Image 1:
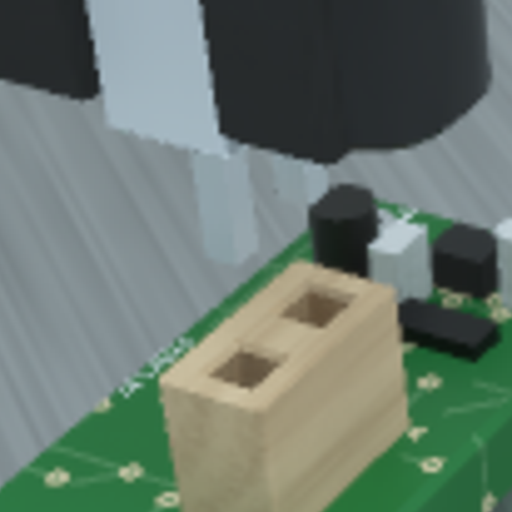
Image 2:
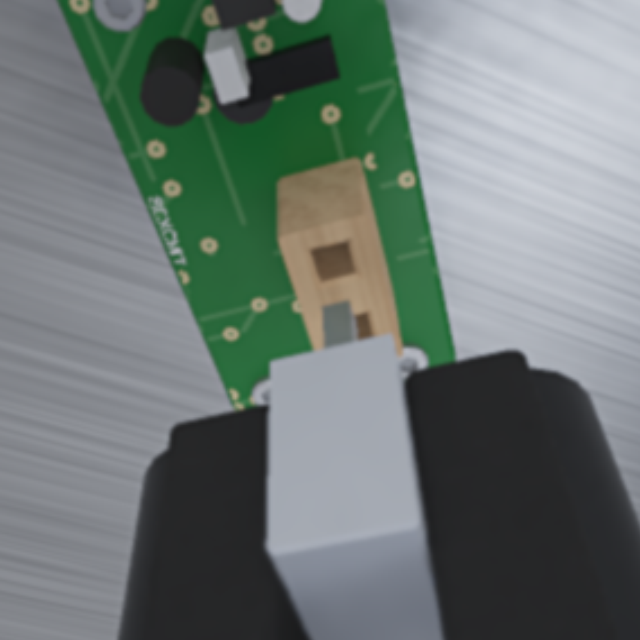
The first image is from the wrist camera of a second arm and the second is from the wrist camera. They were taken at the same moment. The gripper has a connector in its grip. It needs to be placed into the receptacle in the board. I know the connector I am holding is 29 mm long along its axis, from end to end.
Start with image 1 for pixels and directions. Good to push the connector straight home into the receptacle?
Yes. It's lined up and straight, so slide it straight in.
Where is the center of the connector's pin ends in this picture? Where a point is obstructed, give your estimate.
(268, 223)
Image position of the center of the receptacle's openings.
(279, 333)
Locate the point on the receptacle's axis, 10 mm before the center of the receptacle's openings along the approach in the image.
(261, 205)
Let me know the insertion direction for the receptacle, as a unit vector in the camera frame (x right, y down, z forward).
[0.00, 0.79, 0.61]
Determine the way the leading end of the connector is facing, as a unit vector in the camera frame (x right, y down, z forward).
[0.01, 0.79, 0.61]
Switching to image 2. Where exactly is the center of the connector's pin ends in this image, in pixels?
(349, 351)
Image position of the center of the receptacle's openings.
(344, 300)
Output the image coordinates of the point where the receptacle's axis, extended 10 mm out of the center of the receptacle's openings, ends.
(350, 365)
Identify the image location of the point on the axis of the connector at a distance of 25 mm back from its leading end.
(369, 575)
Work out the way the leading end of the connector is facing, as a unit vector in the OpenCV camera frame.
[0.00, -0.68, 0.73]
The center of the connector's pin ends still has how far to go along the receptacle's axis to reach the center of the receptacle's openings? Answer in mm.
8.5 mm
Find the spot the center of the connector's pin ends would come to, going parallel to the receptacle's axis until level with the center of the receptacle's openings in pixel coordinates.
(344, 297)
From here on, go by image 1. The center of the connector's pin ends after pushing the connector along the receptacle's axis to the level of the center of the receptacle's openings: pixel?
(283, 331)
